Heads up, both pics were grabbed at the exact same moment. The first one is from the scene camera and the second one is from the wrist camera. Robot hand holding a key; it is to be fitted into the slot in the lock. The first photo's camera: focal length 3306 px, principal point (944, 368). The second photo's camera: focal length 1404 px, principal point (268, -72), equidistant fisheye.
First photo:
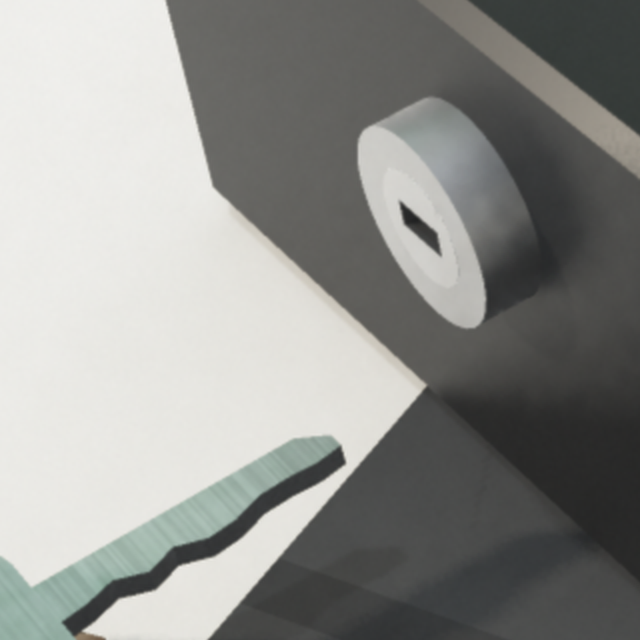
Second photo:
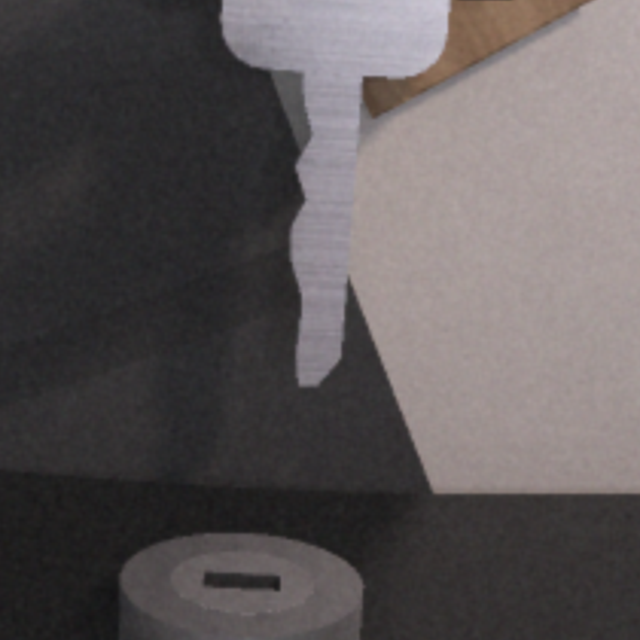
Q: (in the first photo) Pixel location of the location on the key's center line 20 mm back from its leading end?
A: (157, 553)
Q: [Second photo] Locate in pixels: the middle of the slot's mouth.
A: (242, 581)
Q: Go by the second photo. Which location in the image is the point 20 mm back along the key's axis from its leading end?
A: (322, 186)
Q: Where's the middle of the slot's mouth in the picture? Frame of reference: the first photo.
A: (420, 228)
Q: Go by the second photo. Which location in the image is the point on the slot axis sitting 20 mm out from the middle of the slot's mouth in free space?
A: (253, 362)
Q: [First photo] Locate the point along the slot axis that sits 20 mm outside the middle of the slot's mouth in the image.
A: (231, 328)
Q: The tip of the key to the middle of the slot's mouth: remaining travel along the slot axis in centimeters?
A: 1.0 cm
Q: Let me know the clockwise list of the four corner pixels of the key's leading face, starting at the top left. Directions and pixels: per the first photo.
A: (331, 434), (341, 444), (346, 463), (337, 453)
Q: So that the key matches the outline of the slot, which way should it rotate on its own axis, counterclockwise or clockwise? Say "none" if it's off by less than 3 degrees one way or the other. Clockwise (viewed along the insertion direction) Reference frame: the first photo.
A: none
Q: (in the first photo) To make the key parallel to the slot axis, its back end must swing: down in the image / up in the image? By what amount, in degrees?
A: 1 degree up
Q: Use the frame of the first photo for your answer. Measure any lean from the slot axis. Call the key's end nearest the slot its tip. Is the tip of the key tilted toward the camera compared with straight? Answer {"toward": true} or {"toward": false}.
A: {"toward": true}
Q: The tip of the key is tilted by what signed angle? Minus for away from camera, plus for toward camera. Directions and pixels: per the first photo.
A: +2°
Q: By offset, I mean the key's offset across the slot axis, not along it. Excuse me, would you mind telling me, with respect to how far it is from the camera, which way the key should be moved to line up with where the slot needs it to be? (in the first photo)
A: Nearer the camera
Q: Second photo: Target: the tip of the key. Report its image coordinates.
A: (307, 381)
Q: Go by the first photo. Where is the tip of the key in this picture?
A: (339, 449)
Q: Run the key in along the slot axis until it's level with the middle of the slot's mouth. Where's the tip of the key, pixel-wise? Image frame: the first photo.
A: (429, 399)
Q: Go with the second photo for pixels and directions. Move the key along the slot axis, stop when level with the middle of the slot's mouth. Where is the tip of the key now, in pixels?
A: (301, 475)
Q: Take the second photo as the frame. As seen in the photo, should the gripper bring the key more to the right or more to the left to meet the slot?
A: It should bring it more to the left.
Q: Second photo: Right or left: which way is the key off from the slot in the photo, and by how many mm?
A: Right, 5 mm
